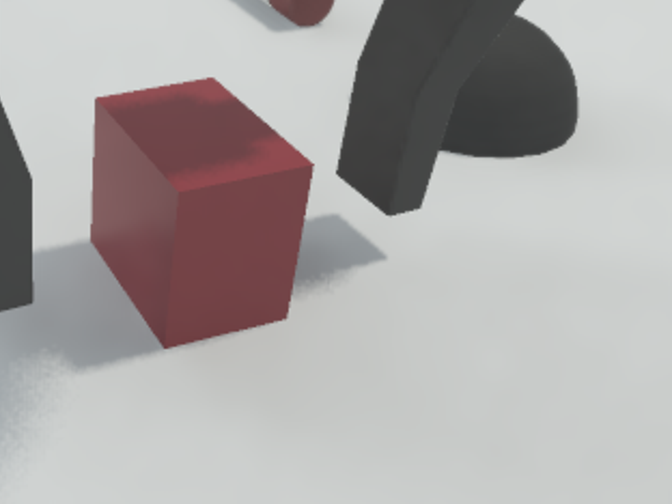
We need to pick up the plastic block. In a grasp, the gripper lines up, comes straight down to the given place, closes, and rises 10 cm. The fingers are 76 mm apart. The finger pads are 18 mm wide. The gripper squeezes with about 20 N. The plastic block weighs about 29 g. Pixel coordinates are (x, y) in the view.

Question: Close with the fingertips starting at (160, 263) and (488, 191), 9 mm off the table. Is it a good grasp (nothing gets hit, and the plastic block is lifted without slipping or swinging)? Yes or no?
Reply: No
